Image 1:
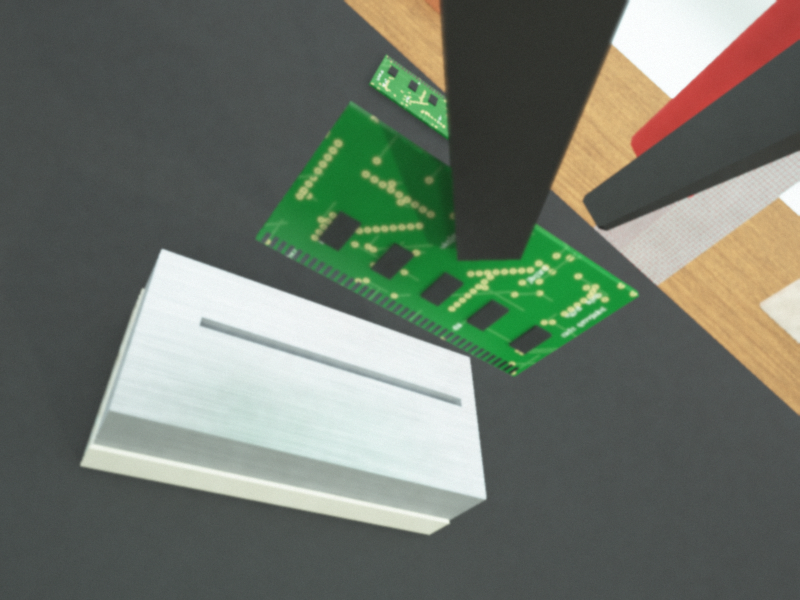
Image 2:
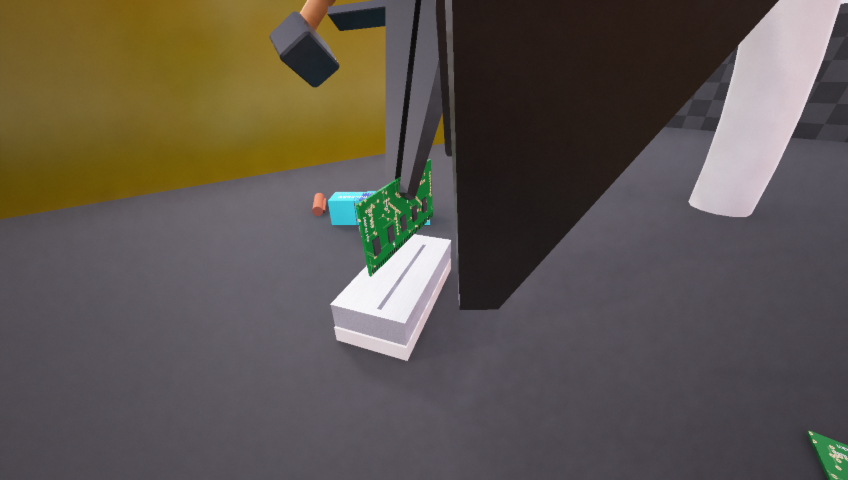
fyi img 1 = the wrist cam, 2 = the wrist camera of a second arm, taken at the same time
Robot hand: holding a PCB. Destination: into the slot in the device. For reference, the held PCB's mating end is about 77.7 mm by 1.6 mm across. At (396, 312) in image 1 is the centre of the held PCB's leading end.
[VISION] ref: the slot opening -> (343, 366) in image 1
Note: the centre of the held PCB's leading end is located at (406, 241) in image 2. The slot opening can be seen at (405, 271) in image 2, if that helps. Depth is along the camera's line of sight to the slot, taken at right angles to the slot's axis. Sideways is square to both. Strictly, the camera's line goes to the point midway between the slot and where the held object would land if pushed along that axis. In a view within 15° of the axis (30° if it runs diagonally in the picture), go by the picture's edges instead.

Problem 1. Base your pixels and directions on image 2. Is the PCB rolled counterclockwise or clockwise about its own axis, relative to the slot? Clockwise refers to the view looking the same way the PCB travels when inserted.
Clockwise
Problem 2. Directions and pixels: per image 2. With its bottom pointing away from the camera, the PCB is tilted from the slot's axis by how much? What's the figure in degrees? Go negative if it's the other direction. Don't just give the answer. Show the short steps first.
Bottom at (406, 241)
30 mm back along its center line: (401, 197)
If it were straight, that would be at (404, 196)
The difference has a component of 0.6 px toward the camera
At about 0.6 px/mm, that's 0.6 / 0.6 = 1.0 mm
Its rear end leans asin(1.0 / 30) = 2° that way, so its bottom points away from the camera
So: 2
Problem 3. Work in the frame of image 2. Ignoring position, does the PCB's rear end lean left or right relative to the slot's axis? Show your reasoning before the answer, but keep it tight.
Bottom at (406, 241)
30 mm back along its center line: (401, 197)
If it were straight, that would be at (404, 196)
The difference has a component of 2.4 px left
At about 1.72 px/mm, that's 2.4 / 1.72 = 1.4 mm
Its rear end leans asin(1.4 / 30) = 3° that way, so its bottom points right
So: Left
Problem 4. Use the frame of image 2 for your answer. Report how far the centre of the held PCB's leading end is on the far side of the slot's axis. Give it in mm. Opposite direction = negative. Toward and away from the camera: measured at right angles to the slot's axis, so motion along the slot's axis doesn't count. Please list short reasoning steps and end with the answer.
Image 2: bottom at (406, 241), slot at (405, 271)
Image 1: bottom at (396, 312), slot at (343, 366)
Let g be the gap along the axis, d the offset away from image 2's camera, and s the offset to the right in image 2
s ≈ 1.2 mm
In image 2 it looks 18.7 mm out along the axis: 0.82 g + 0.57 d = 18.7
In image 1 it looks 18.6 mm out along the axis: 0.67 g - 0.62 d + 0.41 s = 18.6
Solving: g = 24.6 mm, d = -2.6 mm
So: -2.6
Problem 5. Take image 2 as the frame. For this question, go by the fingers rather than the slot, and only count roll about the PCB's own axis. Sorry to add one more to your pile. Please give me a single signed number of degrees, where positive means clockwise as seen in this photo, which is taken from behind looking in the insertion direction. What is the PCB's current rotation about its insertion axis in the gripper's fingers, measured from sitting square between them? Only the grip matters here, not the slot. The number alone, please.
7
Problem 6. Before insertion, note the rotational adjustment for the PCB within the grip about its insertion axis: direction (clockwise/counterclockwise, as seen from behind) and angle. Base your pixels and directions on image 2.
Counterclockwise, 7°
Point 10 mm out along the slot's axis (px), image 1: (361, 347)
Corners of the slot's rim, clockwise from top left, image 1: (202, 316), (460, 398), (461, 407), (200, 326)
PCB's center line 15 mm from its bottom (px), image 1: (432, 279)
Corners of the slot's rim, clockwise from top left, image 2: (422, 244), (426, 244), (381, 309), (376, 308)
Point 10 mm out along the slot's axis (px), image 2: (404, 259)
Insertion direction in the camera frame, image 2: [0.01, 0.88, 0.48]
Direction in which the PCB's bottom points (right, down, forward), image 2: [0.05, 0.86, 0.51]
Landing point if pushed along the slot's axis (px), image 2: (407, 273)
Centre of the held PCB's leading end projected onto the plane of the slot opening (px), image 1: (350, 361)
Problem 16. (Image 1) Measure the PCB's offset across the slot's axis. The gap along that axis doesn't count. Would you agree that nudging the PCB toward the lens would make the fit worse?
No
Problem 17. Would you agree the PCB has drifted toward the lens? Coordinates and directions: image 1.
No
